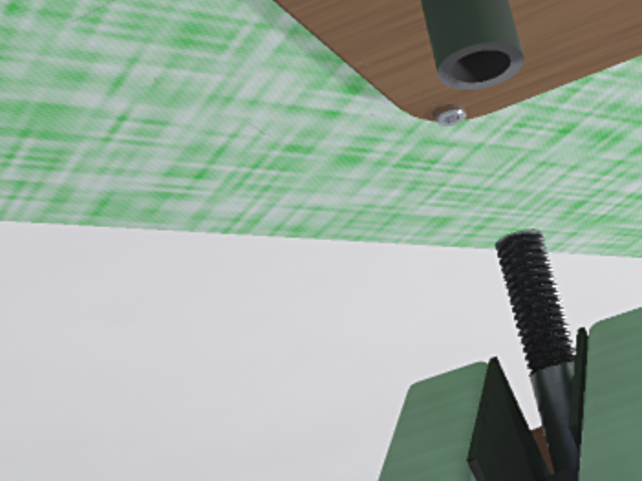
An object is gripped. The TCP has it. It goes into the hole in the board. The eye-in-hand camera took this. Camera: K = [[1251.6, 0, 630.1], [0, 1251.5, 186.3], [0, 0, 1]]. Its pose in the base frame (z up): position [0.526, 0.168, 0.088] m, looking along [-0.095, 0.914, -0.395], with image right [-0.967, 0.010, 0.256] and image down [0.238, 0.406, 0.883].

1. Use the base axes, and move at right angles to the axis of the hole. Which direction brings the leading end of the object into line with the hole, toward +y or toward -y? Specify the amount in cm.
+y, 0.2 cm
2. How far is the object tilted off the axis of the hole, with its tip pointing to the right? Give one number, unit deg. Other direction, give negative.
-1.3
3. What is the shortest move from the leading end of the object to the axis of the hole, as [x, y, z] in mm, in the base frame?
[-0.5, 2.5, 0.0]
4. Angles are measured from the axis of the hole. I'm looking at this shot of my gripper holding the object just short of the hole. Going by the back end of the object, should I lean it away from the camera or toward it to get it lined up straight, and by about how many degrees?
Toward the camera, 6.2°
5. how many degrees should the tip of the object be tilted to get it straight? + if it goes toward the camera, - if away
-6.2°
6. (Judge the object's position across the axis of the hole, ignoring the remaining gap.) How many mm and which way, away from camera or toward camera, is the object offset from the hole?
2 mm toward the camera.
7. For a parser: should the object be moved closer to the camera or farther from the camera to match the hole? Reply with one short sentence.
It should be moved farther from the camera.
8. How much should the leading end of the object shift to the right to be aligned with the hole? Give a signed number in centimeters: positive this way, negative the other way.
0.0
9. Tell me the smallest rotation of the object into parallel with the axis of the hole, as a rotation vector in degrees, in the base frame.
[6, 1, 0]
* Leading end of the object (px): (518, 237)
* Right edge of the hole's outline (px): (510, 59)
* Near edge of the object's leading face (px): (516, 231)
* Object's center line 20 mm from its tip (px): (573, 439)
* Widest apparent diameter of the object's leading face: 50 px
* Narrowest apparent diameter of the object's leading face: 14 px
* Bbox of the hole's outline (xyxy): [451, 49, 510, 82]
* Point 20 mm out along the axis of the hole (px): (523, 237)
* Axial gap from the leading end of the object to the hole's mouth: 2.1 cm
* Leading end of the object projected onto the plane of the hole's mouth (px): (473, 55)
